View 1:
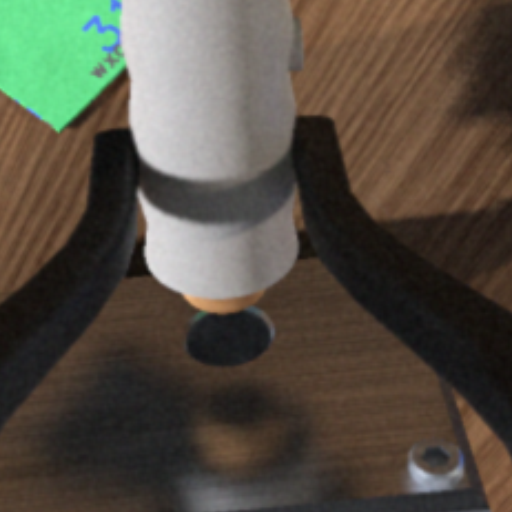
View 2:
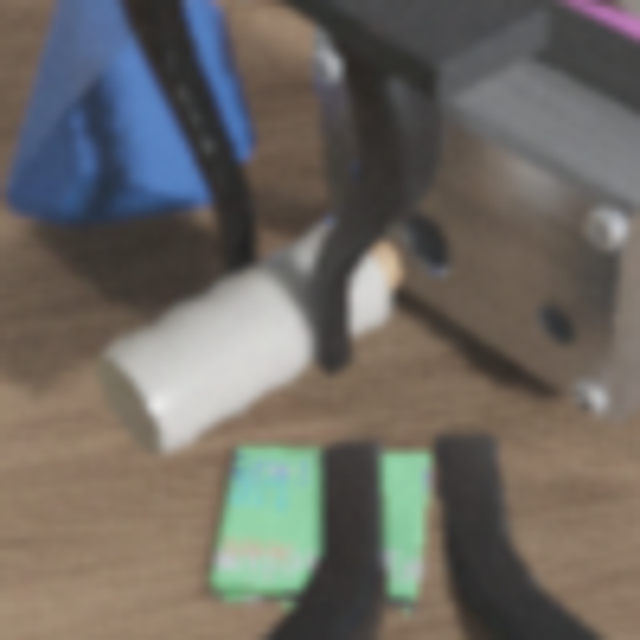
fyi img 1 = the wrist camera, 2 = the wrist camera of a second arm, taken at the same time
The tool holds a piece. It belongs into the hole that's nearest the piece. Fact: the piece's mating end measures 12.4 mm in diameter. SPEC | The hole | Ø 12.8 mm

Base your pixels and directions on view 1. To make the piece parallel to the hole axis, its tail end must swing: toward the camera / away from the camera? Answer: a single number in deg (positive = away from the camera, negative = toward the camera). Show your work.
If it were straight, the piece would be seen about 50° from end-on
It's seen about 49° from end-on
Its tail end leans 50 - 49 = 1° toward the camera, so its leading end points away from the camera
Answer: 1

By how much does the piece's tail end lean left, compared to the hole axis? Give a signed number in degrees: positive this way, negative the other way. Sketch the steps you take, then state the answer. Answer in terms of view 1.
Leading end at [224, 285]
30 mm back along its center line: [211, 104]
If it were straight, that would be at [200, 103]
The difference has a component of 11.7 px right
At about 7.86 px/mm, that's 11.7 / 7.86 = 1.5 mm
Its tail end leans asin(1.5 / 30) = 3° that way, so its leading end points left
Answer: -3

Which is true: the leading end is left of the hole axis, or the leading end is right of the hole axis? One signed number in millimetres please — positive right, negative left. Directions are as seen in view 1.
0.4

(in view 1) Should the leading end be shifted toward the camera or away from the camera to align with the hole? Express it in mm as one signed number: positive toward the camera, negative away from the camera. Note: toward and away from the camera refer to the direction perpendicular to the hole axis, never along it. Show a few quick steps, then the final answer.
View 1: leading end at [224, 285], hole at [227, 333]
View 2: leading end at [378, 258], hole at [425, 241]
Let g be the gap along the axis, d the offset away from view 1's camera, and s the offset to the right in view 1
s ≈ 0.4 mm
In view 1 it looks 6.8 mm out along the axis: 0.74 g + 0.67 d = 6.8
In view 2 it looks -2.4 mm across the axis (down is positive): 0.66 d - 0.75 s = -2.4
Solving: g = 12.1 mm, d = -3.2 mm
Answer: -3.2
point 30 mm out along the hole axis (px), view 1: [205, 168]
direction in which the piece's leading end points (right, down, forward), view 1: [0.06, 0.84, 0.53]
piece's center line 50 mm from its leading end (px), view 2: [163, 386]
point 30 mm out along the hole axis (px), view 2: [311, 319]
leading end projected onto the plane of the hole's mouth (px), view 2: [423, 227]
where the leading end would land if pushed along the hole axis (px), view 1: [232, 348]

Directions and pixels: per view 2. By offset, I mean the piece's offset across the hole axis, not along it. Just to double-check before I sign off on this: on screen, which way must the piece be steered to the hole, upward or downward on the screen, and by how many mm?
Downward, 2.4 mm
